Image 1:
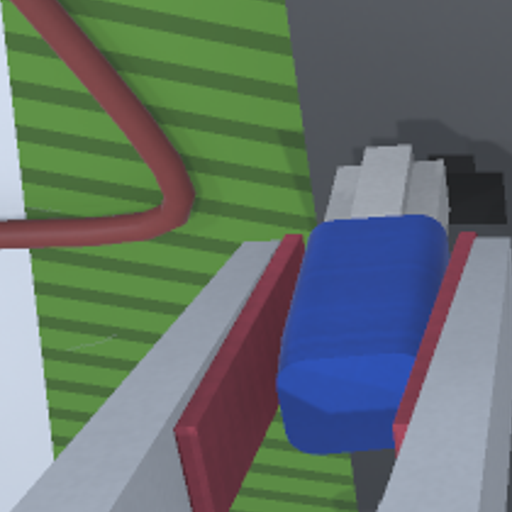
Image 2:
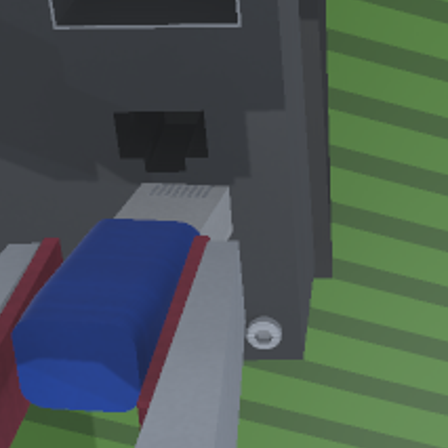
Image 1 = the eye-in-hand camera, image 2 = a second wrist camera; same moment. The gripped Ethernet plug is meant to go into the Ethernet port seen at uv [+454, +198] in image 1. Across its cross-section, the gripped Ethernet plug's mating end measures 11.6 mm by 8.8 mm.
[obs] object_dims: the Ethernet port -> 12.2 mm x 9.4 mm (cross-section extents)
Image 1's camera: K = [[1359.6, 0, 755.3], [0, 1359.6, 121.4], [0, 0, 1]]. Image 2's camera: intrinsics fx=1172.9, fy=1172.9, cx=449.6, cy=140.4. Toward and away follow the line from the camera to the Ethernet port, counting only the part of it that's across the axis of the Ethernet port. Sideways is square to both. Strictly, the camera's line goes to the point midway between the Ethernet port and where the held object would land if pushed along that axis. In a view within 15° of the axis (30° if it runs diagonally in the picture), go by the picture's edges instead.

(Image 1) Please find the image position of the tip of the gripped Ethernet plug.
(394, 187)

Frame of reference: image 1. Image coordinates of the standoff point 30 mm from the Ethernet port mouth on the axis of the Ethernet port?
(398, 329)

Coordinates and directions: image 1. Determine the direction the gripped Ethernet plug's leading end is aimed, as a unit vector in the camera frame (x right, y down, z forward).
[-0.14, -0.47, 0.87]

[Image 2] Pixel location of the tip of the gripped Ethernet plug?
(188, 206)

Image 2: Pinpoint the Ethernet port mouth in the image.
(161, 135)

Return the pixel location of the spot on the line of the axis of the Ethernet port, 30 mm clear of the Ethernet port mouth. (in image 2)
(113, 255)

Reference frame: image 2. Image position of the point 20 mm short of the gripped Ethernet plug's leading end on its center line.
(136, 280)

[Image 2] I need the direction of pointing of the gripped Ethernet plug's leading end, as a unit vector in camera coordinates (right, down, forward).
[0.10, -0.38, 0.92]

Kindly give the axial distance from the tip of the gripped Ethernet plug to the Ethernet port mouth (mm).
9

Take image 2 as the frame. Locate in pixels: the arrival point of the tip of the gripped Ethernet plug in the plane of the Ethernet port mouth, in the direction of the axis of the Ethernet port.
(199, 172)

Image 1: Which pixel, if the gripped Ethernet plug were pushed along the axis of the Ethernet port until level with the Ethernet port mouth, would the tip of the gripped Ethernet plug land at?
(412, 154)

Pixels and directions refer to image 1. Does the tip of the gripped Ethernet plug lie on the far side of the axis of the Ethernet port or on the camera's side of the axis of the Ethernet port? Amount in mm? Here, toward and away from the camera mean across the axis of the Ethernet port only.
3 mm to the camera's side

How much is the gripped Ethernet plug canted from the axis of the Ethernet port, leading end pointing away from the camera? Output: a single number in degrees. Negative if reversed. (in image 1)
-1

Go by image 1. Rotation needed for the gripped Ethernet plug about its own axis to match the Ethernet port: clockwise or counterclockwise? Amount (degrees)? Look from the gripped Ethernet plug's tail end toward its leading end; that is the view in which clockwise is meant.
0°

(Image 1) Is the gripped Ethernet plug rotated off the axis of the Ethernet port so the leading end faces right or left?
left

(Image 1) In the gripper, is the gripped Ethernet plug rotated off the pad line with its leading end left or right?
left

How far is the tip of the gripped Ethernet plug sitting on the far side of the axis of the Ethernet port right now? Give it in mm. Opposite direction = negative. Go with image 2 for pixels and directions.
4

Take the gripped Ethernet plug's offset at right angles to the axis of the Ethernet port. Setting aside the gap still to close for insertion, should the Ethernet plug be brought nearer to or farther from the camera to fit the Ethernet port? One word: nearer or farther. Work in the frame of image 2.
nearer
